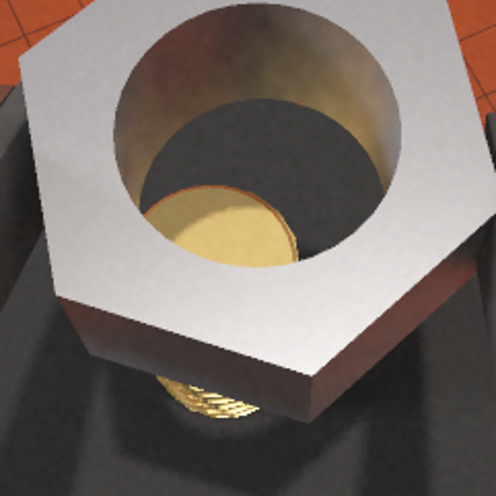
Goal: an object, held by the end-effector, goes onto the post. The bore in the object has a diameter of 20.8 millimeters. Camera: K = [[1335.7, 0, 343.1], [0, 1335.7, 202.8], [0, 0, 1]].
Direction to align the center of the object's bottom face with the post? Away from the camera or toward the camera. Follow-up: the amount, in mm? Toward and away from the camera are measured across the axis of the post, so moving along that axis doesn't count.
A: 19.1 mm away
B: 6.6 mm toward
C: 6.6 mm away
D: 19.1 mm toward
C

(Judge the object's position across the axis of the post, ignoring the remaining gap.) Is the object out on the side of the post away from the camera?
No

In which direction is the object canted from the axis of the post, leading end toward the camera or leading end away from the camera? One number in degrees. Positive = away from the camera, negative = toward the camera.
0.0

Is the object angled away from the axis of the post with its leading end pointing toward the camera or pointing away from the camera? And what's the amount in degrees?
0.0°

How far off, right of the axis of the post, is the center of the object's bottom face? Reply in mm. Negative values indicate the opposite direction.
5.6
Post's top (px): [209, 265]
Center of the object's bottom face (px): [262, 211]
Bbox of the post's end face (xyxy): [125, 188, 292, 346]
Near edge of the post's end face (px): [219, 345]
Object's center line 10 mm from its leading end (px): [260, 166]
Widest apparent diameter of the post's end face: 167 px
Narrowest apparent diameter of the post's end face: 157 px
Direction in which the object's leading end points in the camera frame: [-0.04, 0.35, 0.94]
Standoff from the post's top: 33.1 mm
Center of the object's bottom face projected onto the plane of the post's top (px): [268, 316]
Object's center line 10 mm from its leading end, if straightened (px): [260, 166]
